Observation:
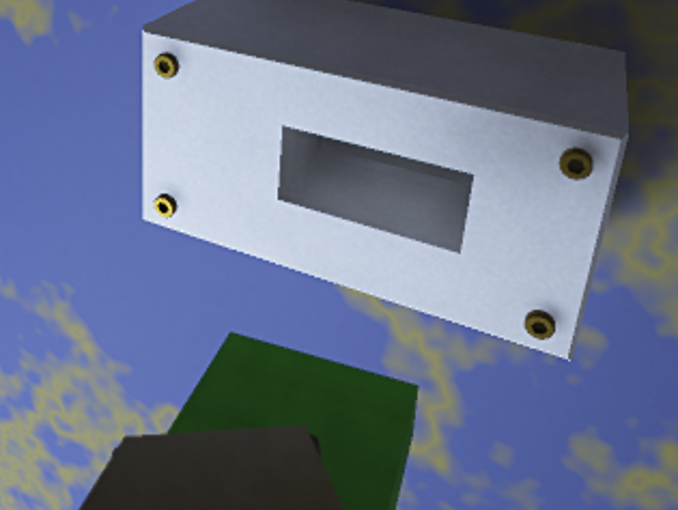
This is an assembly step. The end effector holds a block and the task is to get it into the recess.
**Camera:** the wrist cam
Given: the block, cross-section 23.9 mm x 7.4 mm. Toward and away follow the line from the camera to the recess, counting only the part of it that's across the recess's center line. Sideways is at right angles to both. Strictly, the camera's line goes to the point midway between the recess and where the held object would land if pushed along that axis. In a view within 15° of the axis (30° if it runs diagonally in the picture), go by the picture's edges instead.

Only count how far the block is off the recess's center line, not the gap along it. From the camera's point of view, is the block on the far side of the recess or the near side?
The far side
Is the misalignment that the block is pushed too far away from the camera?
Yes
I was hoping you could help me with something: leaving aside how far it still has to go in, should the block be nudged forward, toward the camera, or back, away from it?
forward
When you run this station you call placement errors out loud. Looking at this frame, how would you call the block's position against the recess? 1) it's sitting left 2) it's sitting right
2
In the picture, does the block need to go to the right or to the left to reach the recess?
It needs to go to the left.
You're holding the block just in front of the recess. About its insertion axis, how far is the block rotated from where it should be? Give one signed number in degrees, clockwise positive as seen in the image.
-2°
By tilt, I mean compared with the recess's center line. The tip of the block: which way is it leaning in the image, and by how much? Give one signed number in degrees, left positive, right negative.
3°
